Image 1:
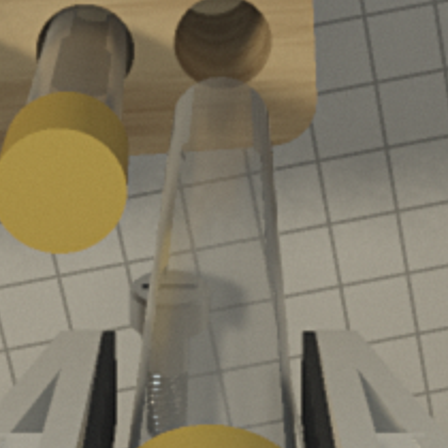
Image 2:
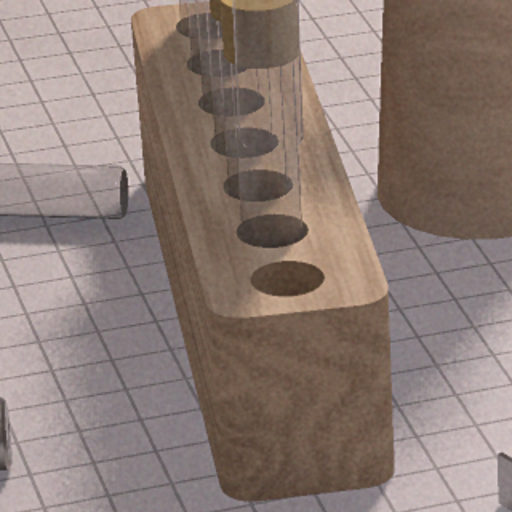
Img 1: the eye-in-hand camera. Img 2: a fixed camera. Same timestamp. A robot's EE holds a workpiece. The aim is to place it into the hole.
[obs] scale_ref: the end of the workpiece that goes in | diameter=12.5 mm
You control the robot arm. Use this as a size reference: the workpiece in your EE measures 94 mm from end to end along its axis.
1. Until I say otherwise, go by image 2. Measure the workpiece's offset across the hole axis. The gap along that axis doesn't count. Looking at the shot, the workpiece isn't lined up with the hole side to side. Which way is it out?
Left
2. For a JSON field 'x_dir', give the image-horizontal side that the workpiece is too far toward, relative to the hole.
left
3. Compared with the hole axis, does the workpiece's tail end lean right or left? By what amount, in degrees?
1° right
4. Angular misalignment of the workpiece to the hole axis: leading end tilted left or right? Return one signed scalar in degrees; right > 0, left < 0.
-1
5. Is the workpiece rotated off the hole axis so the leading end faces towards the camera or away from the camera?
towards
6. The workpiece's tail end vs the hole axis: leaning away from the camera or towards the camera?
away
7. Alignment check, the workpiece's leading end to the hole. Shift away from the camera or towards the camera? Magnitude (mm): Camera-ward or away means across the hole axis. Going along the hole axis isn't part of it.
2 mm towards
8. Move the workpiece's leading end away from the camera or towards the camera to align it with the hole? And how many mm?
2 mm towards
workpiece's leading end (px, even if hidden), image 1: [221, 121]
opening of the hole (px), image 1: [222, 42]
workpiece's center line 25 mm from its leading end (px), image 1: [219, 196]
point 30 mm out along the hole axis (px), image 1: [233, 110]
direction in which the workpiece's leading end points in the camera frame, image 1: [0.02, -0.21, 0.98]
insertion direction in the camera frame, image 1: [-0.04, -0.23, 0.97]
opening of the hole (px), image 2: [287, 278]
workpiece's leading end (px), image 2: [271, 141]
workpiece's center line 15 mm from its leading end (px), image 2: [268, 69]
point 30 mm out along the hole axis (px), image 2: [279, 143]
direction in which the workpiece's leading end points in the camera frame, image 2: [-0.03, 0.85, 0.52]
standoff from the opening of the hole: 30 mm
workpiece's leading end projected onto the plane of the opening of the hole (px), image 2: [279, 275]
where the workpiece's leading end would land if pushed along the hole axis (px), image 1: [212, 51]
